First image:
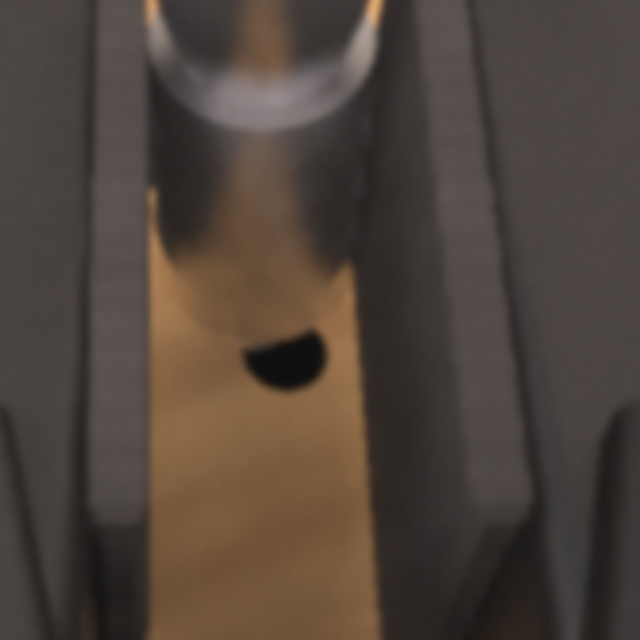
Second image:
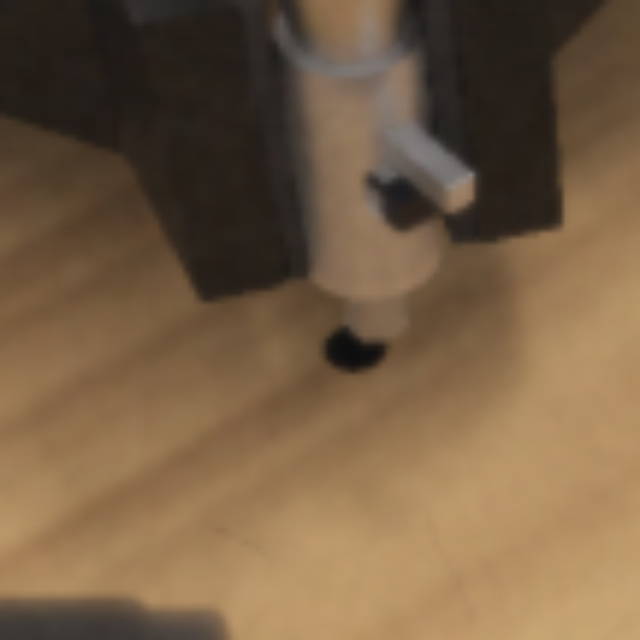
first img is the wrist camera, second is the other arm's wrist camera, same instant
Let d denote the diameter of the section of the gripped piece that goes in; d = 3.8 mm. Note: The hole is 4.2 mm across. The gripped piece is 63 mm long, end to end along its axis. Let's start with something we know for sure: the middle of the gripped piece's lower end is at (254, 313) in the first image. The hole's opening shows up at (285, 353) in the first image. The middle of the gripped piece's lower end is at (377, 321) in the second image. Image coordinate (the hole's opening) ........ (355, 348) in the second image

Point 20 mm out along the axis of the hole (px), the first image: (320, 109)
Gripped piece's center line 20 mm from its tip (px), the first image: (260, 63)
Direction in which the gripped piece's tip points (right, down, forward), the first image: [0.04, 0.53, 0.85]
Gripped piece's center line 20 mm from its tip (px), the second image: (350, 54)
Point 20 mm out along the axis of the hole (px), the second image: (313, 95)
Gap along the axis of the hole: 2.6 mm
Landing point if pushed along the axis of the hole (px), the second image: (382, 351)
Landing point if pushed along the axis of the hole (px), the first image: (251, 339)
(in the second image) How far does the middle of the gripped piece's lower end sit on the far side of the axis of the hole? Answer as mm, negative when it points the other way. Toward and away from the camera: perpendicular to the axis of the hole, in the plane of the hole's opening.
-0.6
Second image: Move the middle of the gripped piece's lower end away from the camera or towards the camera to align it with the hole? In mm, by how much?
Away, 0.6 mm
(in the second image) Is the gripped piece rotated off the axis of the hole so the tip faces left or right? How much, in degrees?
Left, 2.2°
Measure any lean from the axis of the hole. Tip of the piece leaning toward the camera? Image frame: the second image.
Yes
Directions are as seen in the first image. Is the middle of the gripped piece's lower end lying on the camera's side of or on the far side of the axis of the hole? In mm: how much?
Far side, 0.5 mm
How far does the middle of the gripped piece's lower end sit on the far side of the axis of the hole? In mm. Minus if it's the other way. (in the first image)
0.5
